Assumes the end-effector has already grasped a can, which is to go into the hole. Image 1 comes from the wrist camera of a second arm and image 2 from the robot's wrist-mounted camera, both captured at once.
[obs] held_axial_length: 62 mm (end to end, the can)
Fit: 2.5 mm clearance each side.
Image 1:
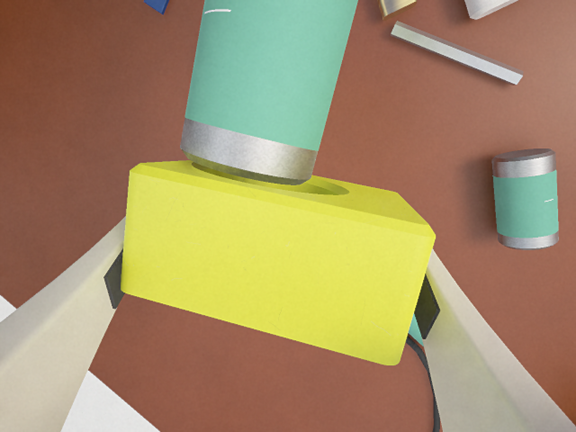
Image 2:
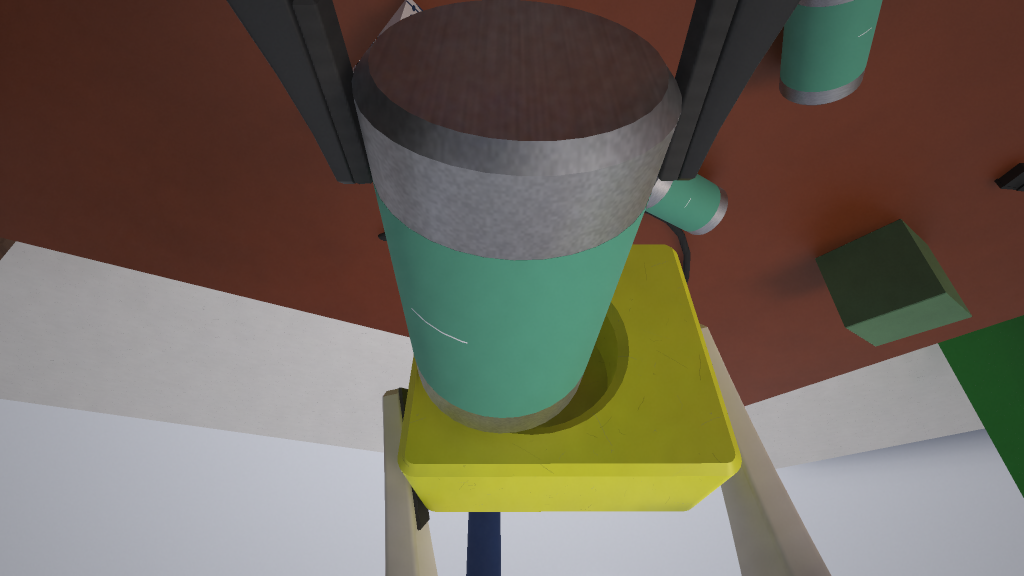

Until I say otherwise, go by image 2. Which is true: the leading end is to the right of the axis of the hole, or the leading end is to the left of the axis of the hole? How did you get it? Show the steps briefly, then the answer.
Leading end at (501, 356), hole at (529, 337)
Gap along the axis ≈ 1.1 mm
Pushed straight in, it lands at (501, 359)
Its miss has a component of 28.2 px to the left
Scale that way ≈ 4.58 px/mm
Offset = 28.2 / 4.58 = 6.2 mm
So: Left
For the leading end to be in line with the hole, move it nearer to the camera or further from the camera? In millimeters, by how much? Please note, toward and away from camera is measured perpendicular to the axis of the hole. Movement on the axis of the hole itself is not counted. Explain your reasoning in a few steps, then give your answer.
Image 2: leading end at (501, 356), hole at (529, 337)
Image 1: leading end at (245, 169), hole at (271, 176)
Let g be the gap along the axis, d the offset away from image 2's camera, and s the offset to the right in image 2
s ≈ -6.2 mm
In image 2 it looks -4.2 mm out along the axis: 0.54 g + 0.84 d + 0.05 s = -4.2
In image 1 it looks 0.7 mm out along the axis: 0.99 g + 0.11 d - 0.02 s = 0.7
Solving: g = 1.2 mm, d = -5.4 mm
So: Further, 5.4 mm
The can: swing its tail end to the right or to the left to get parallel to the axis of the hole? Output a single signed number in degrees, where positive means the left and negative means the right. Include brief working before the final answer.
Leading end at (501, 356)
50 mm back along its center line: (513, 155)
If it were straight, that would be at (488, 154)
The difference has a component of 25.3 px to the right
At about 7.98 px/mm, that's 25.3 / 7.98 = 3.2 mm
Its tail end leans asin(3.2 / 50) = 4° that way, so its leading end points to the left
So: +4
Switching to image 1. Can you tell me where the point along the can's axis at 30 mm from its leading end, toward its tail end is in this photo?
(271, 50)
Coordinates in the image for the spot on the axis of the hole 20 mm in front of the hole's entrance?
(284, 102)
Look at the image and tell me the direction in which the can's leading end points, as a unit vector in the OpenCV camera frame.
[-0.24, 0.94, 0.23]
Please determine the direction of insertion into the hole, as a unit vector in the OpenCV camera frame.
[-0.18, 0.96, 0.22]
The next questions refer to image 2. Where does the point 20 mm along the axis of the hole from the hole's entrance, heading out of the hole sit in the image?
(531, 280)
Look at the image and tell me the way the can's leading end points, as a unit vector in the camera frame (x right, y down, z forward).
[-0.05, 0.62, 0.78]
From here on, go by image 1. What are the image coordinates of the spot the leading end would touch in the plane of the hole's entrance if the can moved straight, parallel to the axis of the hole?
(245, 173)
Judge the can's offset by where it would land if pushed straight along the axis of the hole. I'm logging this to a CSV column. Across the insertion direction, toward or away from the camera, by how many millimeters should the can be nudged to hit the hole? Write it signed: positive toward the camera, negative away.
-3.6
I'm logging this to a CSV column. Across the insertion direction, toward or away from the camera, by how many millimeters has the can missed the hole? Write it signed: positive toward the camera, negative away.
3.6
